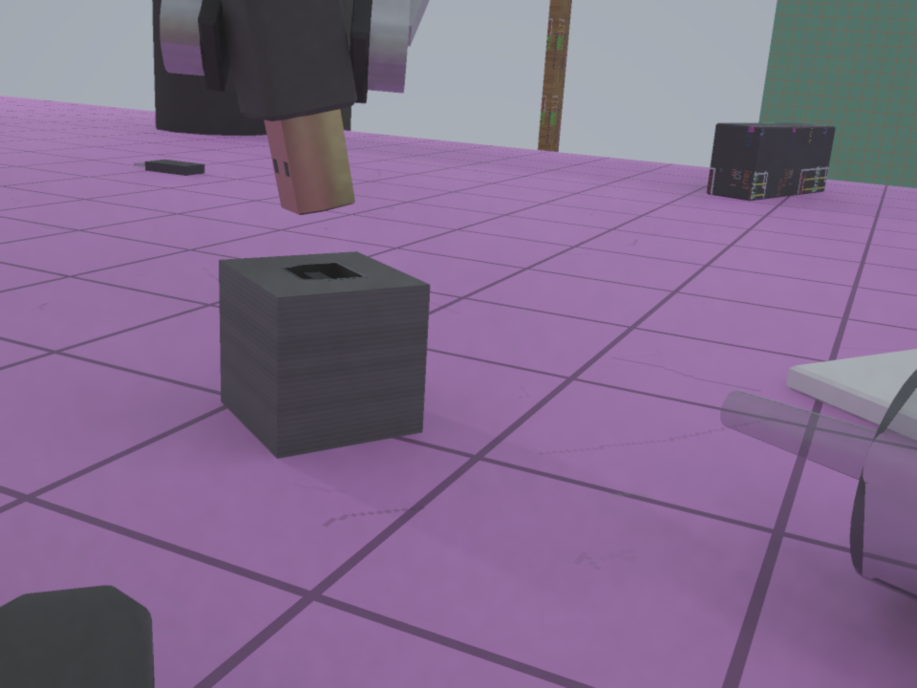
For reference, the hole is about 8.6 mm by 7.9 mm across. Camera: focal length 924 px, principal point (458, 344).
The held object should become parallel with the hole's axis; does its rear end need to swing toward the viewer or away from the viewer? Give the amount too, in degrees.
4 deg away

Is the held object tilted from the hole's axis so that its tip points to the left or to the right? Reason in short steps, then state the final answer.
Tip at (316, 205)
20 mm back along its center line: (286, 42)
If it were straight, that would be at (318, 40)
The difference has a component of 31.9 px to the left
At about 8.46 px/mm, that's 31.9 / 8.46 = 3.8 mm
Its rear end leans asin(3.8 / 20) = 11° that way, so its tip points to the right
So: Right

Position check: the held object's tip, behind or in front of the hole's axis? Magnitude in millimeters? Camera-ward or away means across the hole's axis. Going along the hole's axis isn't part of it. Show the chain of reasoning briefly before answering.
Tip at (316, 205), hole at (321, 271)
Gap along the axis ≈ 8.2 mm
Pushed straight in, it lands at (315, 268)
Its miss has a component of 3.0 px away from the viewer
Scale that way ≈ 1.72 px/mm
Offset = 3.0 / 1.72 = 1.7 mm
So: 1.7 mm behind
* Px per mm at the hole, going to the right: 7.9
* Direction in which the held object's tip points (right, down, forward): [0.12, 0.92, 0.38]
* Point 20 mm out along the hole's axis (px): (324, 111)
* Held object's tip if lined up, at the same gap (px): (322, 208)
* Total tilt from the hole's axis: 12 deg
